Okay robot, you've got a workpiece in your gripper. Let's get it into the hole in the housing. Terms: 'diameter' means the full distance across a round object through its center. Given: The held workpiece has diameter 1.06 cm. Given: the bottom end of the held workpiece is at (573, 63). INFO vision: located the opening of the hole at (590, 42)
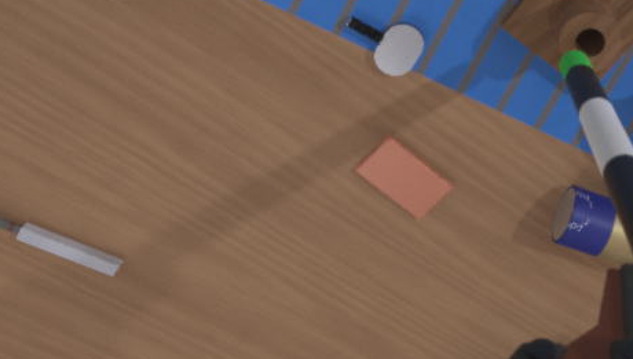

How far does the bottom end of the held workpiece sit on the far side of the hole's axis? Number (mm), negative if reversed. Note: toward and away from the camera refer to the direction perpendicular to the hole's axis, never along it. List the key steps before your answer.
Leading end at (573, 63), hole at (590, 42)
Gap along the axis ≈ 6.4 mm
Pushed straight in, it lands at (572, 57)
Its miss has a component of 8.8 px to the far side
Scale that way ≈ 2.59 px/mm
Offset = 8.8 / 2.59 = 3.4 mm
So: 3.4
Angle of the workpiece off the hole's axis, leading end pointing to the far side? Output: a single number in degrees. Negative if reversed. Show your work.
If it were straight, the workpiece would be seen about 21° from end-on
It's seen about 23° from end-on
Its tail end leans 23 - 21 = 2° to the far side, so its leading end points to the near side
So: -2
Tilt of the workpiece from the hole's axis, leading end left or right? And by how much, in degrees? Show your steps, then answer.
Leading end at (573, 63)
50 mm back along its center line: (601, 124)
If it were straight, that would be at (588, 124)
The difference has a component of 11.7 px right
At about 3.42 px/mm, that's 11.7 / 3.42 = 3.4 mm
Its tail end leans asin(3.4 / 50) = 4° that way, so its leading end points left
So: left, 4 degrees
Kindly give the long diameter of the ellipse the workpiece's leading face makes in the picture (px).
24 px
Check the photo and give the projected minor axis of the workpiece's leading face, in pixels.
22 px
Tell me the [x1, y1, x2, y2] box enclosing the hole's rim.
[575, 28, 605, 57]
